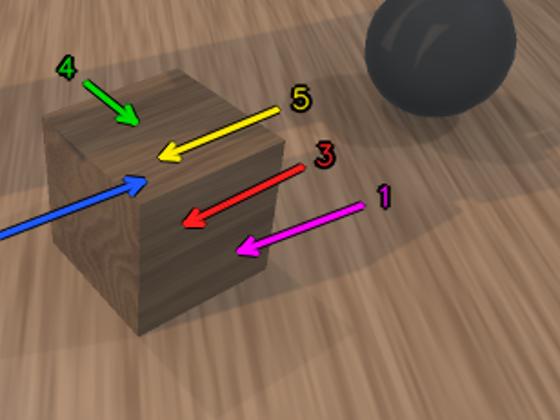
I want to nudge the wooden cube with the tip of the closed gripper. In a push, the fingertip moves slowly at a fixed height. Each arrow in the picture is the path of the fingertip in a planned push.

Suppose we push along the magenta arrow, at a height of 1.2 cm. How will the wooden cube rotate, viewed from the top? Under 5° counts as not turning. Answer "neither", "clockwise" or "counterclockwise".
clockwise
